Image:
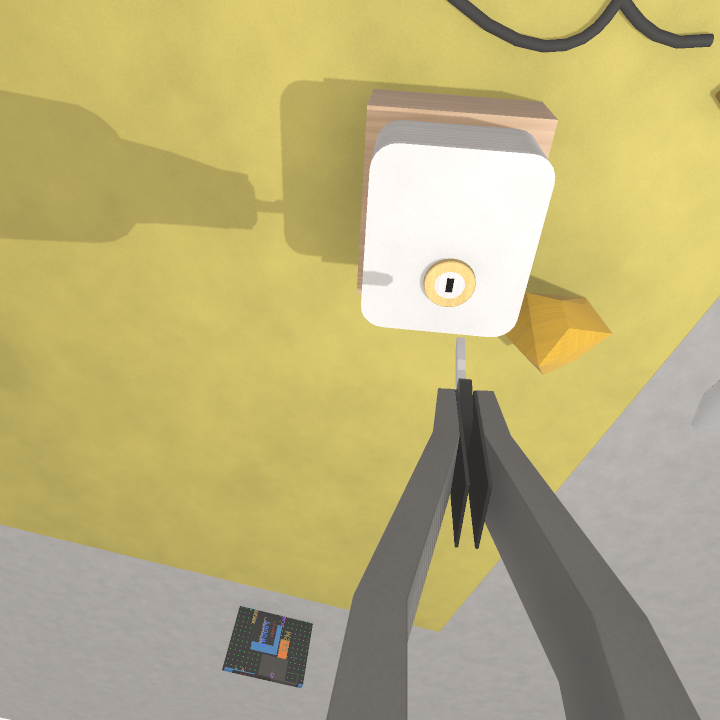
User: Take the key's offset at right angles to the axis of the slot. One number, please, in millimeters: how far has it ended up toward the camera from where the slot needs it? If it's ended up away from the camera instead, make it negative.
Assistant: -1.5 mm
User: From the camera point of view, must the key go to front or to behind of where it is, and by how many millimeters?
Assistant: To front, 1.5 mm
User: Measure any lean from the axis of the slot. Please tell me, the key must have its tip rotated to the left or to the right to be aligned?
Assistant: To the left.
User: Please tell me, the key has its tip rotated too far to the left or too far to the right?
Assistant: Too far to the right.
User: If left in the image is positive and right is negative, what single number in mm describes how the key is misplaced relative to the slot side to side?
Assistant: -1.9 mm
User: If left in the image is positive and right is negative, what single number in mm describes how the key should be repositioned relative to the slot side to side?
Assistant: +1.9 mm
